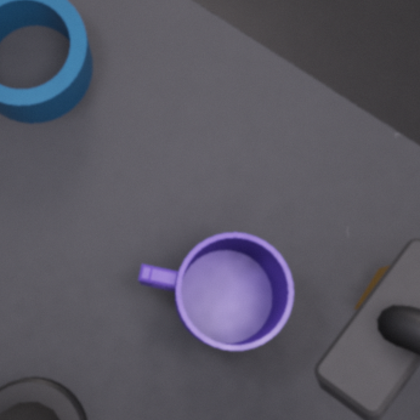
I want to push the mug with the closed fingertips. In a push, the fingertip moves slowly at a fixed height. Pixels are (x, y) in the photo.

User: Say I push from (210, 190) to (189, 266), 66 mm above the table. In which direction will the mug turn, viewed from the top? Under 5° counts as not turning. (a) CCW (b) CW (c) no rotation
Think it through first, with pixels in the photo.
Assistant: In the photo, it goes mostly down.
The center of mass is at (221, 292).
The push's line passes left of the center of mass.
Pushing down, left of the center of mass, turns it counterclockwise.
Answer: a
